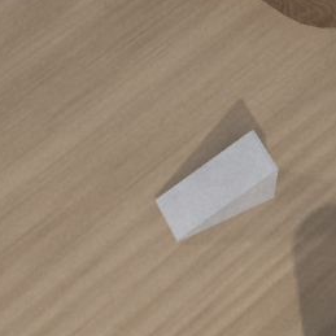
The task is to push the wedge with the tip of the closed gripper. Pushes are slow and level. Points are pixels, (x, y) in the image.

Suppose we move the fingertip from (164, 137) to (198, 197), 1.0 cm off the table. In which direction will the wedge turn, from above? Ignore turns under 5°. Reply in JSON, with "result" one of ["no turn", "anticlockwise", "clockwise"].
{"result": "anticlockwise"}

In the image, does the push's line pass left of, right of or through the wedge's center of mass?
Left of it

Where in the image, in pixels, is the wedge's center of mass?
(228, 184)

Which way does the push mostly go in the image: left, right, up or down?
down
